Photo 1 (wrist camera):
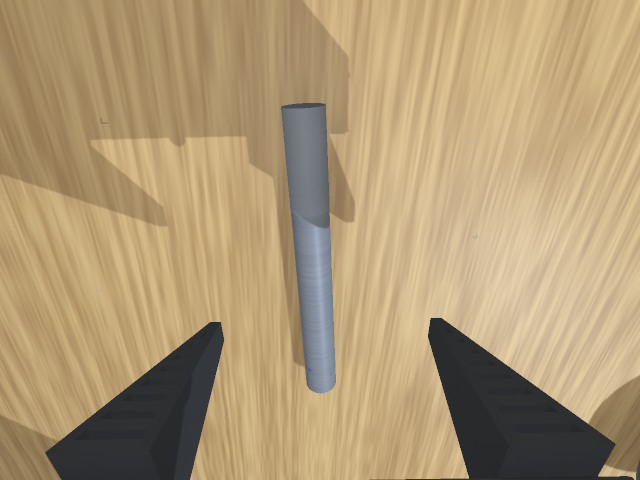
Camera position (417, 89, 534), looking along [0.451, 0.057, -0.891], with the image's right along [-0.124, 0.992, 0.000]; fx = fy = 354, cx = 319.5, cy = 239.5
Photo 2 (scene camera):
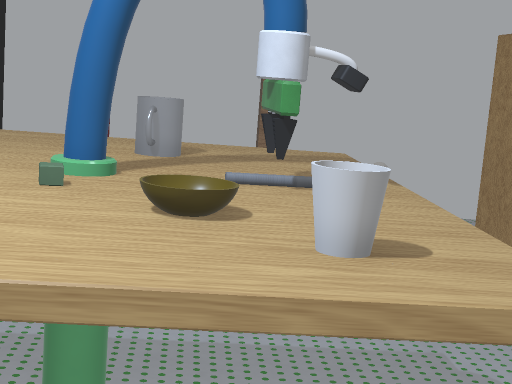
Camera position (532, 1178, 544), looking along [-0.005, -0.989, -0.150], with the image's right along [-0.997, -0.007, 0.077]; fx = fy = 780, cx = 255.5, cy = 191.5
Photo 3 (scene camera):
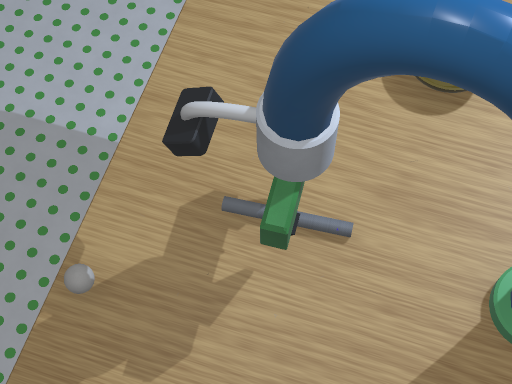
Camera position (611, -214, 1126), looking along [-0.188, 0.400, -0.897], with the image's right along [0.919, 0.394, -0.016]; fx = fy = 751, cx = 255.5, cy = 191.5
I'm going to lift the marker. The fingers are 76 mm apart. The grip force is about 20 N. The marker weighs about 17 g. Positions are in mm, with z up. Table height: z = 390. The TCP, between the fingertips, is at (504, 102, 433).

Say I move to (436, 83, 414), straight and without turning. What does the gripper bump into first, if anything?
Nothing

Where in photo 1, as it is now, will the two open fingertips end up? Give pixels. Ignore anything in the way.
(175, 125) and (409, 120)

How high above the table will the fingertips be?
24 mm
